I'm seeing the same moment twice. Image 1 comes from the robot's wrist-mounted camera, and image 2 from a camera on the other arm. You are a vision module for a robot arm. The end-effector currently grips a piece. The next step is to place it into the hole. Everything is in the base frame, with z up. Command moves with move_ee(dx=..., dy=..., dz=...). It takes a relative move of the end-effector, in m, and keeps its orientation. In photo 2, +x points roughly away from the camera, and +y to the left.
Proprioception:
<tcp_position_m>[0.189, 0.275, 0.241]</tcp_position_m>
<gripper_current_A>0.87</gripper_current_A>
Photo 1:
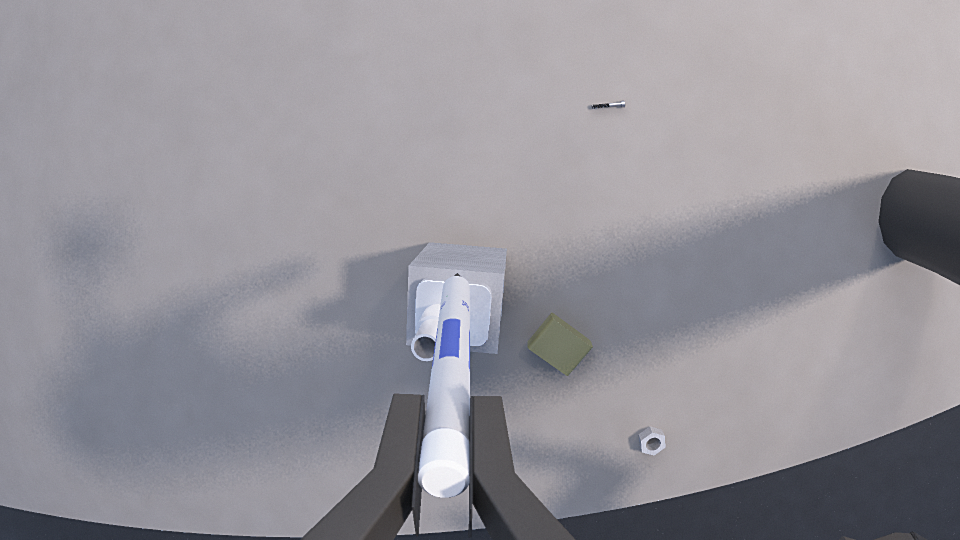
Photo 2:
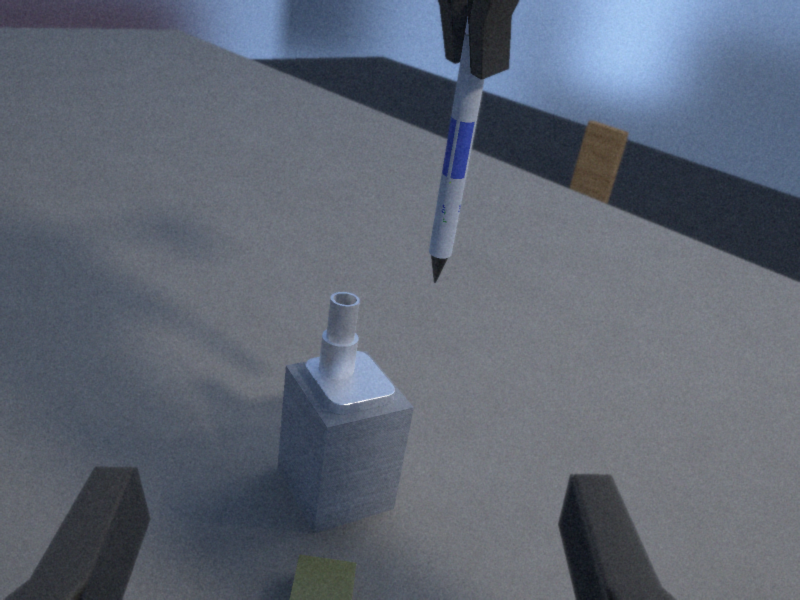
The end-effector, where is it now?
[0.189, 0.275, 0.241]
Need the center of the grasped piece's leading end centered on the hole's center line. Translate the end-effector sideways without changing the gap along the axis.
move_ee(dx=-0.012, dy=0.042, dz=0.000)
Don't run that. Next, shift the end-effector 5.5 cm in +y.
move_ee(dx=0.000, dy=0.055, dz=0.000)
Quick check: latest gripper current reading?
0.87 A
